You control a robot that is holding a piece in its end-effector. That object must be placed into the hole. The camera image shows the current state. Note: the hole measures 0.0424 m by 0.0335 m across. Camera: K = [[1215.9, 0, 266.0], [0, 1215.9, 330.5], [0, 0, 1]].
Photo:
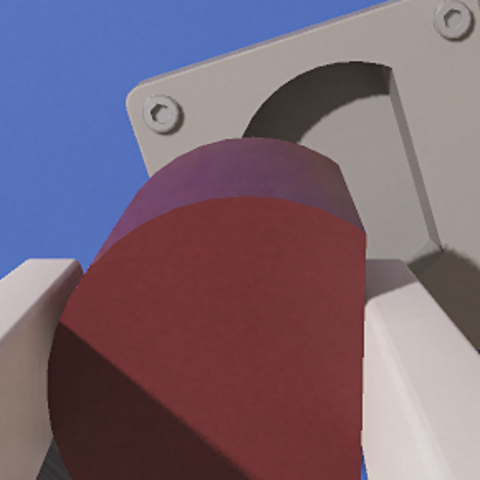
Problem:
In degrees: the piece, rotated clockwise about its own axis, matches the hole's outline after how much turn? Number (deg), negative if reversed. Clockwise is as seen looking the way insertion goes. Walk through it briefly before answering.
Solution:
Across its leading end, its midline runs from (138, 284) to (367, 284)
Matched to the hole, that would run from (144, 317) to (363, 250)
So it's rolled about 17° clockwise
Final answer: -17
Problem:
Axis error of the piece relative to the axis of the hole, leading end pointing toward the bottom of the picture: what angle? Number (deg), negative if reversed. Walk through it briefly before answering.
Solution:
Leading end at (253, 284)
30 mm back along its center line: (250, 344)
If it were straight, that would be at (261, 339)
The difference has a component of 4.3 px toward the bottom of the picture
At about 8.16 px/mm, that's 4.3 / 8.16 = 0.5 mm
Its tail end leans asin(0.5 / 30) = 1° that way, so its leading end points toward the top of the picture
Final answer: -1
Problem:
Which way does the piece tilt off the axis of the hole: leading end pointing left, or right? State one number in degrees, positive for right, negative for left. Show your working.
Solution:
Leading end at (253, 284)
30 mm back along its center line: (250, 344)
If it were straight, that would be at (261, 339)
The difference has a component of 10.8 px left
At about 8.46 px/mm, that's 10.8 / 8.46 = 1.3 mm
Its tail end leans asin(1.3 / 30) = 2° that way, so its leading end points right
Final answer: 2
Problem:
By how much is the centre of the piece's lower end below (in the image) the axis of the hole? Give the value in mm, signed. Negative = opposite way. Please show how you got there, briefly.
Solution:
Leading end at (253, 284), hole at (352, 183)
Gap along the axis ≈ 45.9 mm
Pushed straight in, it lands at (244, 228)
Its miss has a component of 44.0 px toward the bottom of the picture
Scale that way ≈ 5.58 px/mm
Offset = 44.0 / 5.58 = 7.9 mm
Final answer: 7.9
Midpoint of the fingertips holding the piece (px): (215, 309)
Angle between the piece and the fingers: 0 degrees
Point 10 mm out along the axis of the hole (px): (358, 191)
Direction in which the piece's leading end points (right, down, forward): [0.00, -0.27, 0.96]
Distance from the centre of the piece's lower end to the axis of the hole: 20.7 mm
